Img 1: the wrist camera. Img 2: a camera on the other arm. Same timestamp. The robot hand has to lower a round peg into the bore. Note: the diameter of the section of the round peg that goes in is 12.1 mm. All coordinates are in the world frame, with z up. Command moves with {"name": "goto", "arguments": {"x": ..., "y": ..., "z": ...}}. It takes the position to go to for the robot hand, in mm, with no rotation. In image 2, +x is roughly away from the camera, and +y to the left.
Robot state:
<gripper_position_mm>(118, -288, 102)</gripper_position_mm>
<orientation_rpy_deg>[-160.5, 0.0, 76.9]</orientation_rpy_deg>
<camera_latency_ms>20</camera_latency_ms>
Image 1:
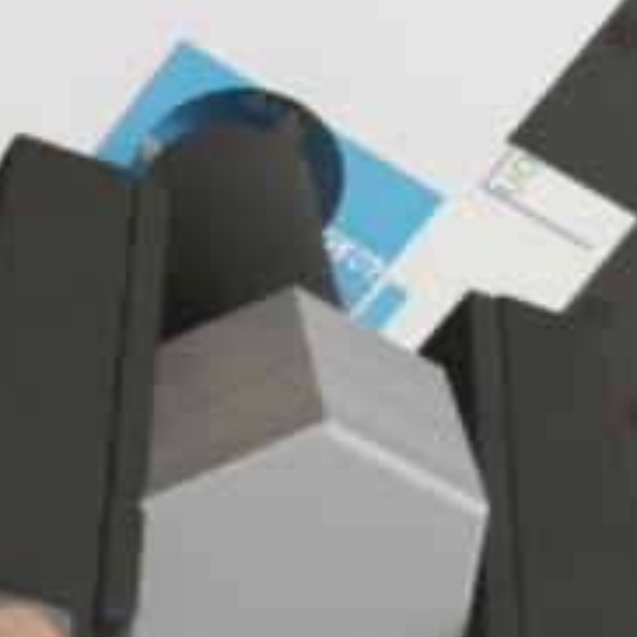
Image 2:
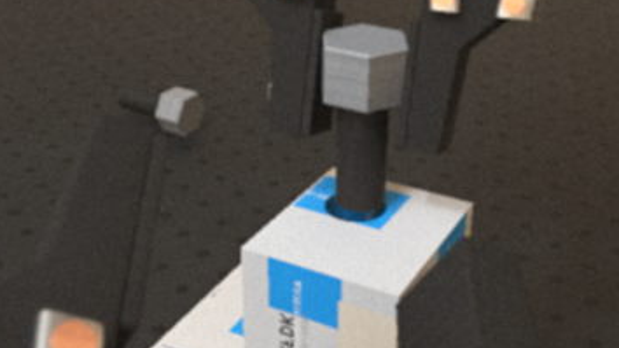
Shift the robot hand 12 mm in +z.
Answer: {"name": "goto", "arguments": {"x": 118, "y": -288, "z": 114}}
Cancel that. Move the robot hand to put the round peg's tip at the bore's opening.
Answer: {"name": "goto", "arguments": {"x": 118, "y": -287, "z": 100}}
